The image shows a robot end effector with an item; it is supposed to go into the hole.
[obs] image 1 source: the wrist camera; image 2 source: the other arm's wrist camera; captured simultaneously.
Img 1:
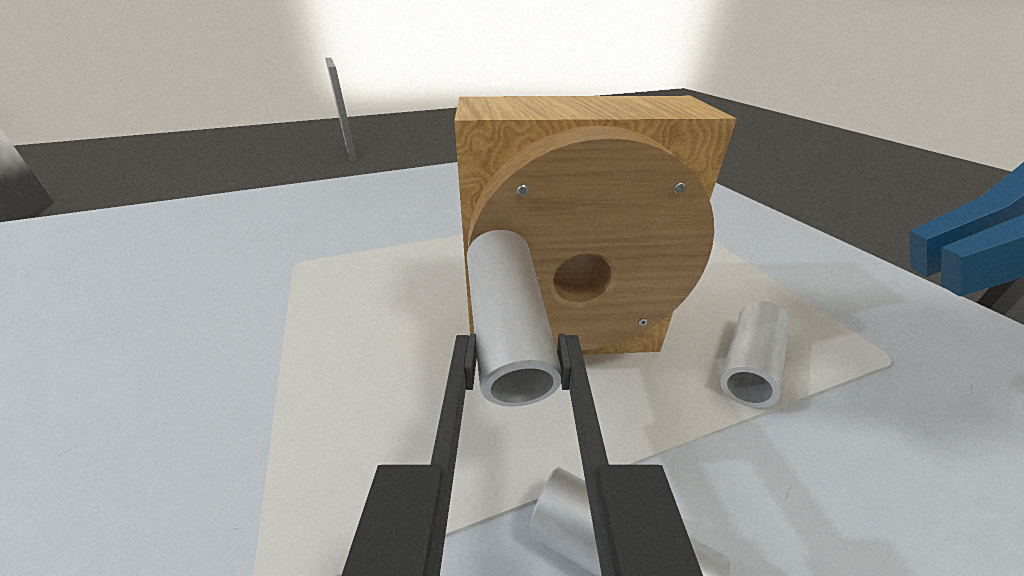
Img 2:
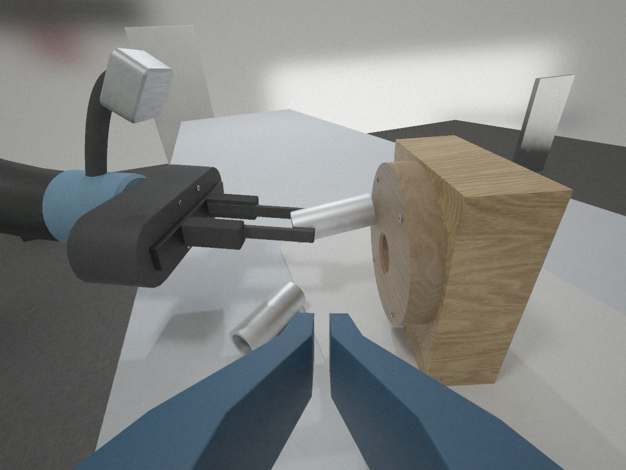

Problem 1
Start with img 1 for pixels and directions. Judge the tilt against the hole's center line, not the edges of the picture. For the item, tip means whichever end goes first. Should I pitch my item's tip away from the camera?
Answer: Yes.
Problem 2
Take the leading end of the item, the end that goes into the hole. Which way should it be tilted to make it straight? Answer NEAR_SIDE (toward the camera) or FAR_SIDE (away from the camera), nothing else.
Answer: FAR_SIDE
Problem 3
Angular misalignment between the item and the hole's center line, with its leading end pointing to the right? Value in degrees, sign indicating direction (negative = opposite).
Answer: -3
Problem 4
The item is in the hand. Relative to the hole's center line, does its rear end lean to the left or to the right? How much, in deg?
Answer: Right, 3 degrees
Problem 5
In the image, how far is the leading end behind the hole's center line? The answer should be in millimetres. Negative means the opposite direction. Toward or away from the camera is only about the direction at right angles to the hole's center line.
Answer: -27.1
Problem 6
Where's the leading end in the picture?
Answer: (498, 254)
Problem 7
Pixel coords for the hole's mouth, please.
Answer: (583, 281)
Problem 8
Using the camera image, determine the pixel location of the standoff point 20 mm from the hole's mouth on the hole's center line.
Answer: (592, 308)
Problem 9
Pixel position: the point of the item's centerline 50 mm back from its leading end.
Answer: (514, 345)
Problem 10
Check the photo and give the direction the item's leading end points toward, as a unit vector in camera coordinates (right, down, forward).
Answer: [-0.14, -0.71, 0.69]
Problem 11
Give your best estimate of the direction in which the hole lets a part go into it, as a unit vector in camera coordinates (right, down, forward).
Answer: [-0.06, -0.60, 0.80]
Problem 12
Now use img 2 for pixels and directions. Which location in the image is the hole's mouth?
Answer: (383, 253)
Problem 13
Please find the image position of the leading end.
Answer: (370, 208)
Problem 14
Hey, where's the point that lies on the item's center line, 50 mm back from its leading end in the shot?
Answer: (313, 223)
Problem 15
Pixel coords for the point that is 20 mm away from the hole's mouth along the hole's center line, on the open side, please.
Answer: (356, 255)
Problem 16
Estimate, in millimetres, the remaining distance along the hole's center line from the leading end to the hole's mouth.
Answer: 2.6 mm
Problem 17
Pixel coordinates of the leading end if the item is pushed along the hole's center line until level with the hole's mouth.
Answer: (373, 208)
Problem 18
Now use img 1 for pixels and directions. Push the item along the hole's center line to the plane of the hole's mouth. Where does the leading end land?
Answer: (498, 251)
